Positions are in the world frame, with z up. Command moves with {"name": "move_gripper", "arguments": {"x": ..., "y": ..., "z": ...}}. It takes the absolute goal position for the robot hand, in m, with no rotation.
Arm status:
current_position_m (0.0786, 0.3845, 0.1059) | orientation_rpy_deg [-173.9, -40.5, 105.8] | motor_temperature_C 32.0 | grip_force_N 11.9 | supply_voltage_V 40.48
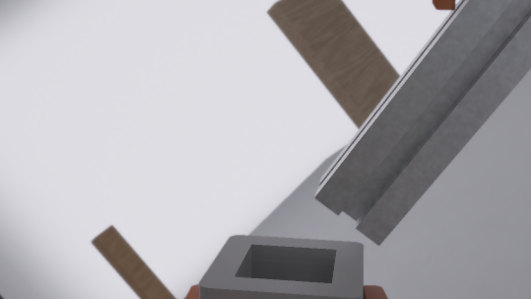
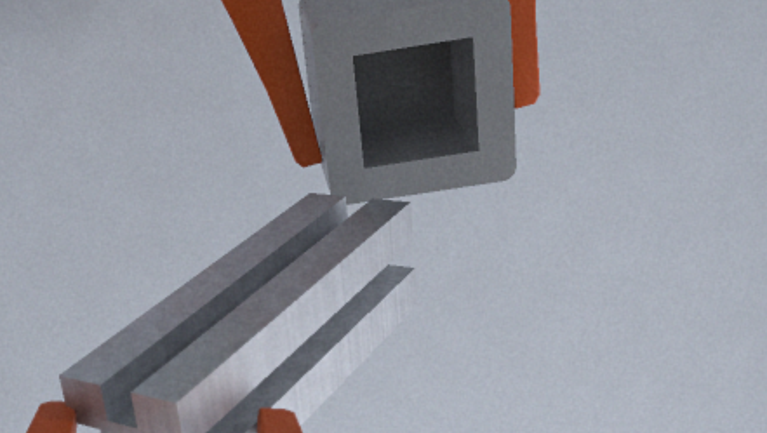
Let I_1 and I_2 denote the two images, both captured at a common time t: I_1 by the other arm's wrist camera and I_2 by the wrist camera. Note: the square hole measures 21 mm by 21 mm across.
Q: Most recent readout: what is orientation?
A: [-173.9, -40.5, 105.8]
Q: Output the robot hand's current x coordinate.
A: 0.0786 m
